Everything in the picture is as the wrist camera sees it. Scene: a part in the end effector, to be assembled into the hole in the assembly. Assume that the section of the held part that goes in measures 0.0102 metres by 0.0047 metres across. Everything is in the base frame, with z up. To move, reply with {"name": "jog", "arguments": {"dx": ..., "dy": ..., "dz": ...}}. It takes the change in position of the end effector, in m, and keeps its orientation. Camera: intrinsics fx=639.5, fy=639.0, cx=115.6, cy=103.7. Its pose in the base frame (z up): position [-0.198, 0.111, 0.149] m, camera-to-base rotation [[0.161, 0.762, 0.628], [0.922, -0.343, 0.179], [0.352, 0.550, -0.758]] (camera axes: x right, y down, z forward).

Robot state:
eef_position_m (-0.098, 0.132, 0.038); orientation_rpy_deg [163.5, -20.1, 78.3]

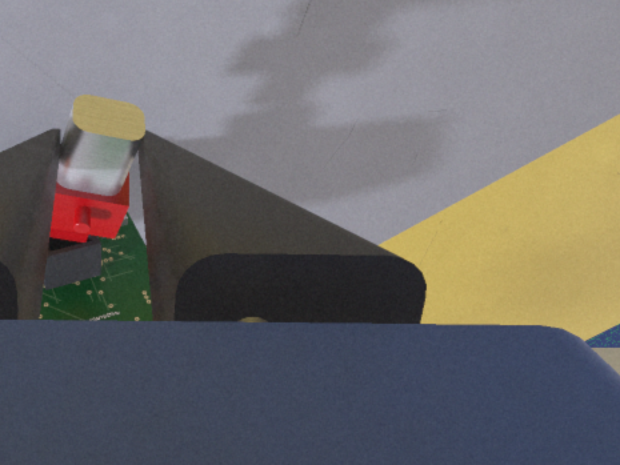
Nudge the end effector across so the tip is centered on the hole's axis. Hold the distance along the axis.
{"name": "jog", "arguments": {"dx": 0.000, "dy": 0.000, "dz": 0.000}}

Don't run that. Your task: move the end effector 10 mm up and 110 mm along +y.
{"name": "jog", "arguments": {"dx": 0.000, "dy": 0.110, "dz": 0.010}}

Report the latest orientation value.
[163.5, -20.1, 78.3]
